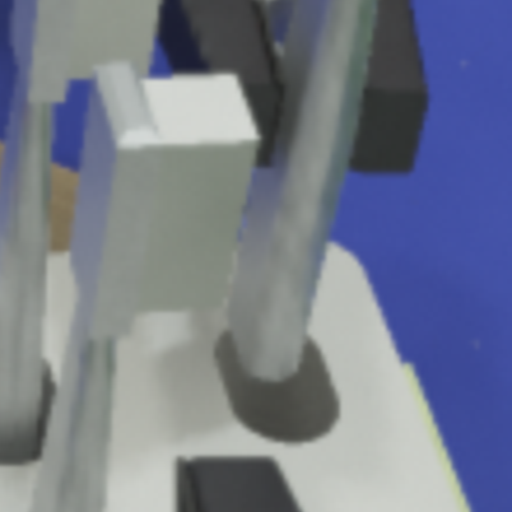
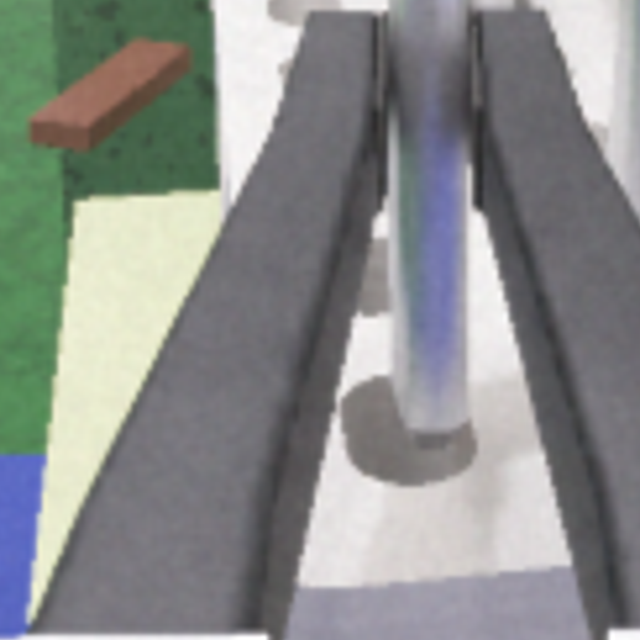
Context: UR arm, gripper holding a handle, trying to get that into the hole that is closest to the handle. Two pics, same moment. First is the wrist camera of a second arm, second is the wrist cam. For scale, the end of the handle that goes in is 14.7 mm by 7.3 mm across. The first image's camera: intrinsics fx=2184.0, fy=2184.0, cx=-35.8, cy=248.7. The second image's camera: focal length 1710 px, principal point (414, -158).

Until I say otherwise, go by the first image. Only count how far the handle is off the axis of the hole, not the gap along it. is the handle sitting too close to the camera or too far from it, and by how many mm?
too far from the camera, 1 mm

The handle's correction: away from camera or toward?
Toward the camera.

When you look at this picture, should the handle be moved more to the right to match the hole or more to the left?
right

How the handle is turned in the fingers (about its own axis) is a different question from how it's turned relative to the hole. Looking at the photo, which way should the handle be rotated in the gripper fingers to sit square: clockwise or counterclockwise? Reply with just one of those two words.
clockwise
